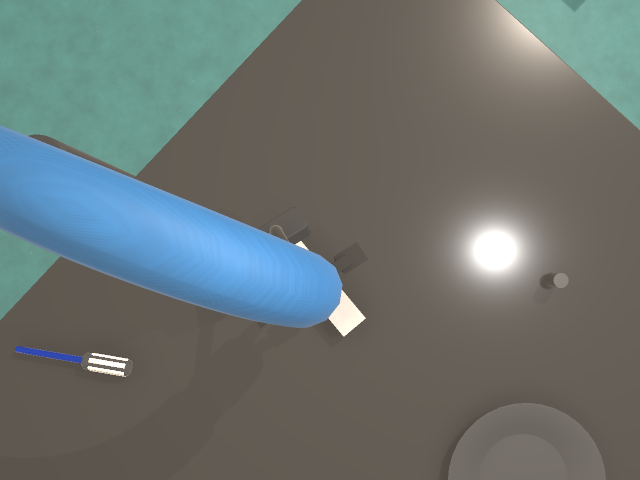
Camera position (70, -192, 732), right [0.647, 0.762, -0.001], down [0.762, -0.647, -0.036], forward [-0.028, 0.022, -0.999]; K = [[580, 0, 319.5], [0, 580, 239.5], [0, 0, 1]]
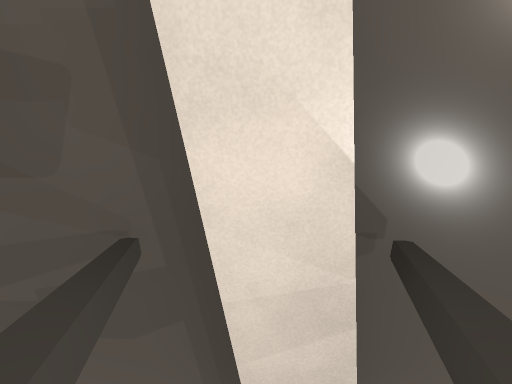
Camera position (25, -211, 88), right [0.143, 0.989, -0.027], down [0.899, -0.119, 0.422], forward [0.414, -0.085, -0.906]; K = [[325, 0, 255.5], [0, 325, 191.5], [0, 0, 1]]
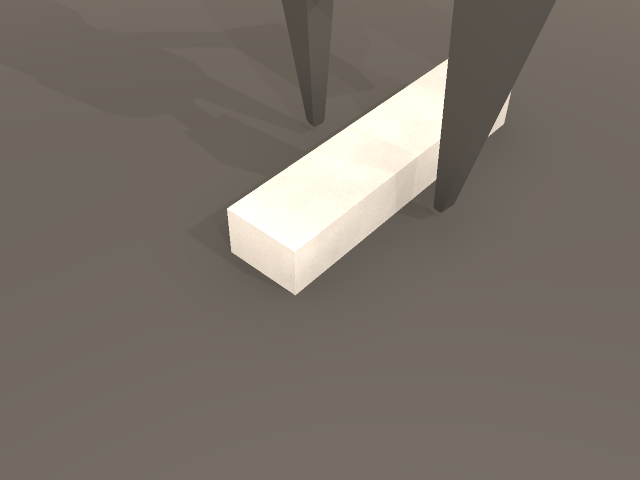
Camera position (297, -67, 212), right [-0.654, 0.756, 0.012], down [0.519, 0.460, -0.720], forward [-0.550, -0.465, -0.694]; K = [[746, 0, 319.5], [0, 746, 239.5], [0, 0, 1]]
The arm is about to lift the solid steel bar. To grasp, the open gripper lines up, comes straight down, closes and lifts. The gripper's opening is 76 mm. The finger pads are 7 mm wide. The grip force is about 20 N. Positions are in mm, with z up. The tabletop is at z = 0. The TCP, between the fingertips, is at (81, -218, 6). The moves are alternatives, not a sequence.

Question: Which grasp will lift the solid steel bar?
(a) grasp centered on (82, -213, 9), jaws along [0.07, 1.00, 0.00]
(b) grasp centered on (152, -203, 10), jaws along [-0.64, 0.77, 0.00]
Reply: (a)

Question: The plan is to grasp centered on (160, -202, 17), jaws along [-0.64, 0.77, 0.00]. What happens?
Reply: It slips out as the fingers close.

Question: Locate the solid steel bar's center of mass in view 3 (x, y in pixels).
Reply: (383, 160)

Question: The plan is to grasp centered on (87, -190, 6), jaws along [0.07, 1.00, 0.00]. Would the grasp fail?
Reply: Yes.

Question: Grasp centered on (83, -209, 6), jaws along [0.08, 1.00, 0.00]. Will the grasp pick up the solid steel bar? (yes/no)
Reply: yes

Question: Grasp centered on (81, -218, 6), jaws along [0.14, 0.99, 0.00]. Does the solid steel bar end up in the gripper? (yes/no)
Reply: yes

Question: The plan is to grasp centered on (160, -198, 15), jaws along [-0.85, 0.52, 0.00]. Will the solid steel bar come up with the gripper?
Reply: No.

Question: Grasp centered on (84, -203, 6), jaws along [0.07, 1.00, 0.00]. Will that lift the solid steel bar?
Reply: Yes.

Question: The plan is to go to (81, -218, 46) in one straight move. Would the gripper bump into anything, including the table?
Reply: No.

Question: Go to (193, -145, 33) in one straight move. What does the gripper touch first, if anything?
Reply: The solid steel bar
